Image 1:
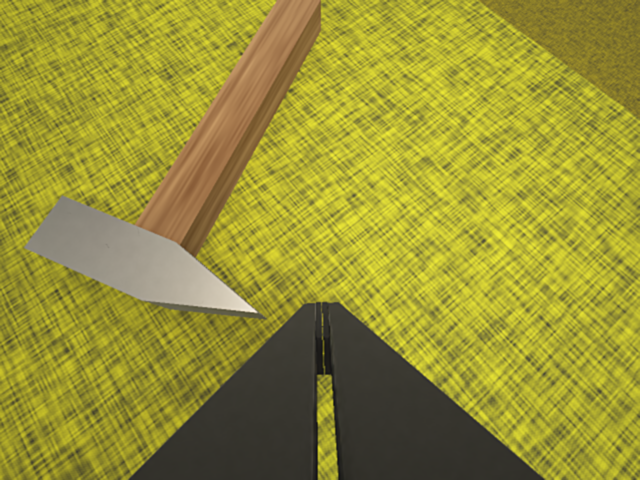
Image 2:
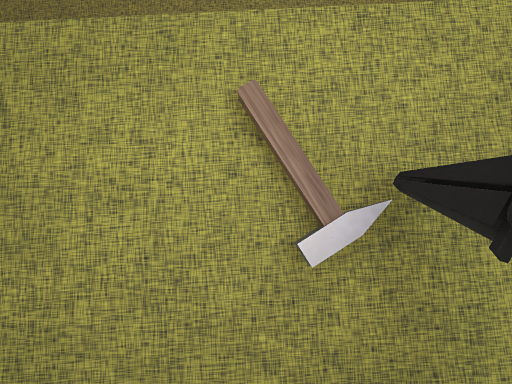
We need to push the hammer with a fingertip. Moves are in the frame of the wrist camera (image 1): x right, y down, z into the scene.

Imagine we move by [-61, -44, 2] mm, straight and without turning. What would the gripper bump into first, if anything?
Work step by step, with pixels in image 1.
Path of the gripper's tip: [322, 317] to [179, 212]
Height above the table: 10 mm to 23 mm
After 18 mm, a finger hits the hammer at [257, 312].
Answer: The hammer
